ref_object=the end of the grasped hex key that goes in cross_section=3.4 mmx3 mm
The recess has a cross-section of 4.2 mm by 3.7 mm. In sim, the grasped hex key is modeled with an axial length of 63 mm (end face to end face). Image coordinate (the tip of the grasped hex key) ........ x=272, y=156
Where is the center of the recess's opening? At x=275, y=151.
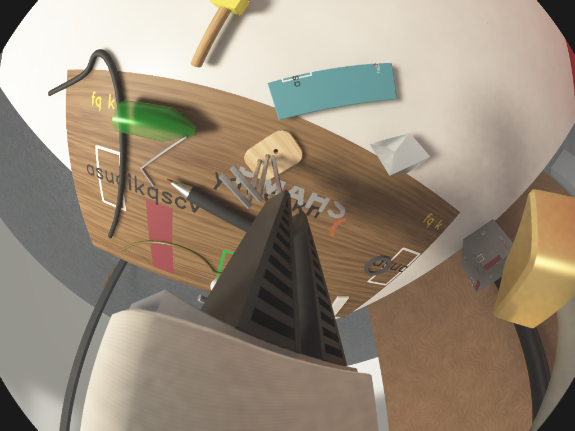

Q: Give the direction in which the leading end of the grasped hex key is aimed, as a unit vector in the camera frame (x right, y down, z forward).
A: [-0.19, -0.93, 0.31]

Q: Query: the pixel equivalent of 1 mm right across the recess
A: 1.3

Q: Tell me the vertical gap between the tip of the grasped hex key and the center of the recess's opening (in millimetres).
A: 5

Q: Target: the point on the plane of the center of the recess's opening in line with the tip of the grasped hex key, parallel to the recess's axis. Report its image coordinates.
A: x=273, y=153

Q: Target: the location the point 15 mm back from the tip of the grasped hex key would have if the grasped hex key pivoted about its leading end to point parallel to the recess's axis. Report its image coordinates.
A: x=271, y=164

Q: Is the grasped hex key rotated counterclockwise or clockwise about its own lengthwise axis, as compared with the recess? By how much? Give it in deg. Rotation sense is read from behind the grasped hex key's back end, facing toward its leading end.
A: Unclear from this view: somewhere between 44 deg clockwise and 11 deg counterclockwise. A closer look or another angle would help.

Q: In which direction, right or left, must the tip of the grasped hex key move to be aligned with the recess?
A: right

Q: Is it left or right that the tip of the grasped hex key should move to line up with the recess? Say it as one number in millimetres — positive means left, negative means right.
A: -2

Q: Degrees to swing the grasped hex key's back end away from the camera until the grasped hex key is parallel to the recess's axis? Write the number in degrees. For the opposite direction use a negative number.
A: -31

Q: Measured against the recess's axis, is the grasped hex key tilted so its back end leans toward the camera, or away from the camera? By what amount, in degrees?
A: 31 deg away

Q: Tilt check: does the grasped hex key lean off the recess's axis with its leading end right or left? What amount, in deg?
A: 16 deg left

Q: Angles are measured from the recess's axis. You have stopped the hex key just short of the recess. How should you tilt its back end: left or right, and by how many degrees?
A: Left, 16°
